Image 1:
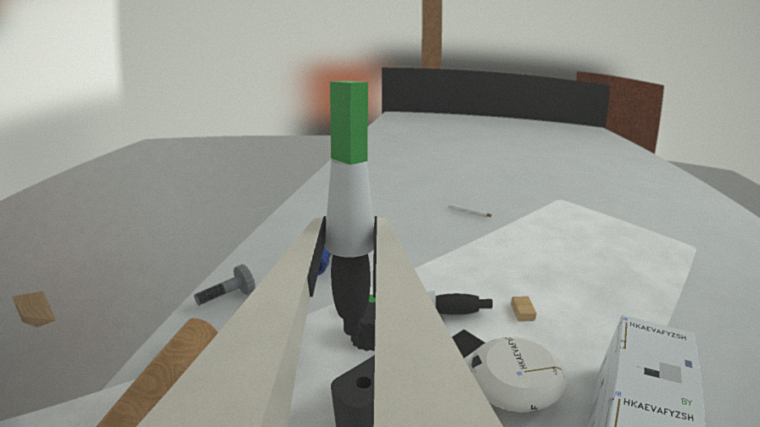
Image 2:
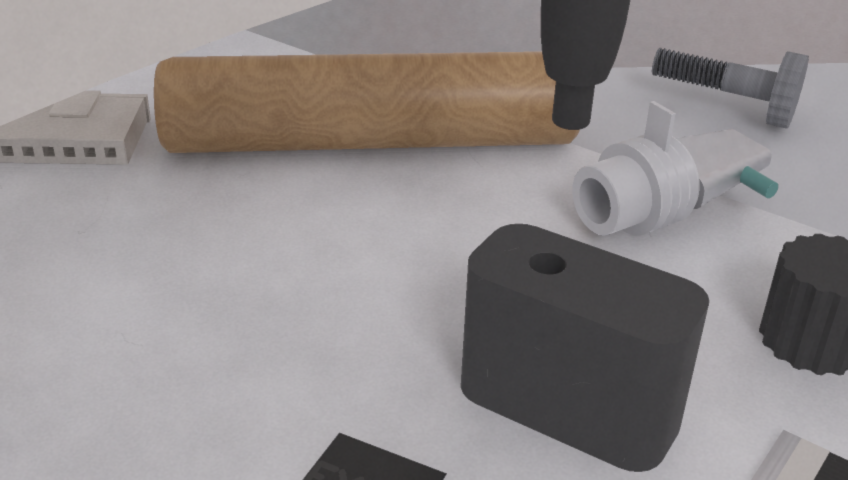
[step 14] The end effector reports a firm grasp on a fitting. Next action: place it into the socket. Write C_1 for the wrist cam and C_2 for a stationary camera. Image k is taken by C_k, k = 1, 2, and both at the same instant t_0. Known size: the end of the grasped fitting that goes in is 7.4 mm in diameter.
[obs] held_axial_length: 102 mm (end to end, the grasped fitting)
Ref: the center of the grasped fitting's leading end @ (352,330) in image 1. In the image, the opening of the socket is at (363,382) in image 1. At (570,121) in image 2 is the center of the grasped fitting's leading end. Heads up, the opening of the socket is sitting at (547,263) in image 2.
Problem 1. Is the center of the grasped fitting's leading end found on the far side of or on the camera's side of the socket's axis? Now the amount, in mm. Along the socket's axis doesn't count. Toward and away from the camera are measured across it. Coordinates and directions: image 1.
Far side, 3.8 mm
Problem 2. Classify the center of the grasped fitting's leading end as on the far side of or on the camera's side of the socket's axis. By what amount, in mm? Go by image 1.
Far side, 3.8 mm
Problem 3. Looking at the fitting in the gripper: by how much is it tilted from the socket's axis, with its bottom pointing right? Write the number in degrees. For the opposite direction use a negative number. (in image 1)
-1
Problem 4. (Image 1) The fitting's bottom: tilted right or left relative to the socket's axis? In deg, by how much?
Left, 1°
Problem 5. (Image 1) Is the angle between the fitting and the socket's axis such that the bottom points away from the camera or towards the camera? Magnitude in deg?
0°
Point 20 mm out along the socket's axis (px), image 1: (362,352)
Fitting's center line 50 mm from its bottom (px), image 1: (349,226)
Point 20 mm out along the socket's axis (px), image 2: (556,179)
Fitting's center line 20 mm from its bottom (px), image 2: (582,23)
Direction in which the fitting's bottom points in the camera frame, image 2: [-0.02, 0.81, 0.58]
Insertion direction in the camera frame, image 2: [-0.03, 0.83, 0.56]
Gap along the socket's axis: 30.0 mm
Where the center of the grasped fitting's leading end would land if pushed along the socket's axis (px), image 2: (555,249)
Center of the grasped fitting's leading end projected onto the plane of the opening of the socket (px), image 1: (354,377)
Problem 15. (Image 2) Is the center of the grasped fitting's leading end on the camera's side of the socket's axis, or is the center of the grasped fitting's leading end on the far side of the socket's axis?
Far side
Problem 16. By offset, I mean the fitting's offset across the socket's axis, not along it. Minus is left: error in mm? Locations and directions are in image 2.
1.4 mm
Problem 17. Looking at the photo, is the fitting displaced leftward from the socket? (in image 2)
No
